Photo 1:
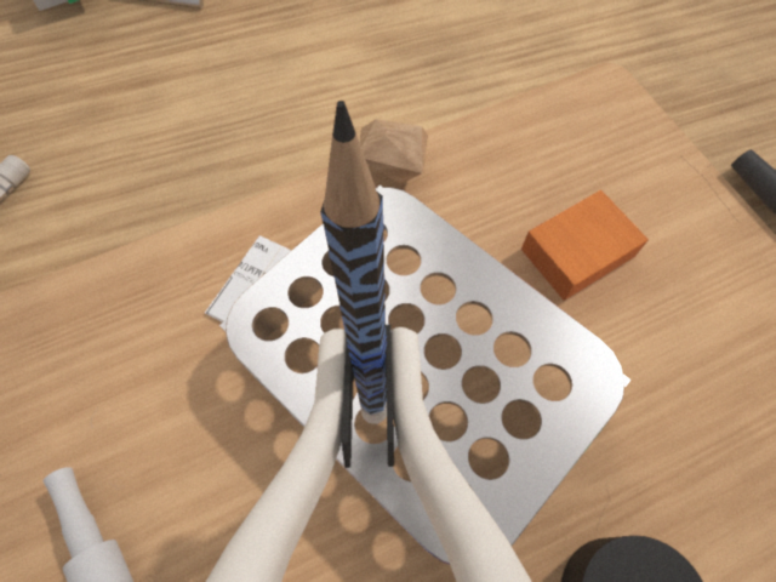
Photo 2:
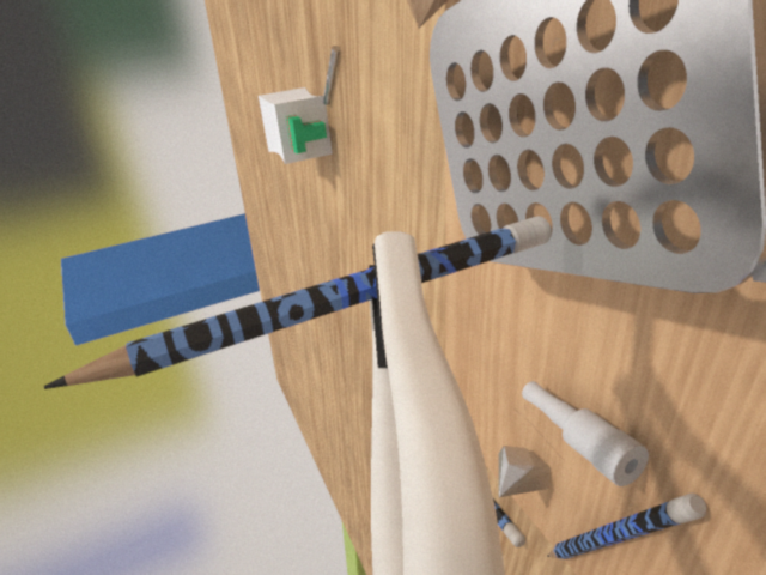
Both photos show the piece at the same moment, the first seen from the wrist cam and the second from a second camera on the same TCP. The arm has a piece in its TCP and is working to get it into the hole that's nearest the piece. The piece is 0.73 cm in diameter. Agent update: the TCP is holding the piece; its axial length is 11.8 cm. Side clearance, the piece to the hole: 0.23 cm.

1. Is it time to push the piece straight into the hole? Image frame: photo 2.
Yes. It's lined up and straight, so guide it straight in.

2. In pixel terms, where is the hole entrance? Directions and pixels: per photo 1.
(374, 423)

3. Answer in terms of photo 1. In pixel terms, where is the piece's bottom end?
(374, 411)

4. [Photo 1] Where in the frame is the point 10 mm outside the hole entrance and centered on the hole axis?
(373, 415)

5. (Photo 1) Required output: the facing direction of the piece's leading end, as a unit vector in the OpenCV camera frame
[0.01, 0.42, 0.91]

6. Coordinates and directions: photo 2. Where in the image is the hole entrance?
(575, 223)

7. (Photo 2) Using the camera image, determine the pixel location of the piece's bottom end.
(544, 228)

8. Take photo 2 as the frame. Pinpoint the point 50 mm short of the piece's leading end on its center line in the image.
(370, 284)

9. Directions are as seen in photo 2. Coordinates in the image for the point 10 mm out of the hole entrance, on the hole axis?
(545, 233)

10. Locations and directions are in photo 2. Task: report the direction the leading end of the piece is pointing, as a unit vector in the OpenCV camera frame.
[0.90, -0.29, 0.34]

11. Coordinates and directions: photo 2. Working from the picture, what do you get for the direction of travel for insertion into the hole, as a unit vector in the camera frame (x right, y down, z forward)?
[0.90, -0.28, 0.34]

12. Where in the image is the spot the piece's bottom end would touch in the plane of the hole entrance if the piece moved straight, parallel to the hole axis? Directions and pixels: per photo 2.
(573, 219)

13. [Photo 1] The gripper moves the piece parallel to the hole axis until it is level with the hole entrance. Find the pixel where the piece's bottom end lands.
(375, 419)

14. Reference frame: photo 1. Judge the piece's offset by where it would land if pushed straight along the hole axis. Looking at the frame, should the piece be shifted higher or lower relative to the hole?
Lower
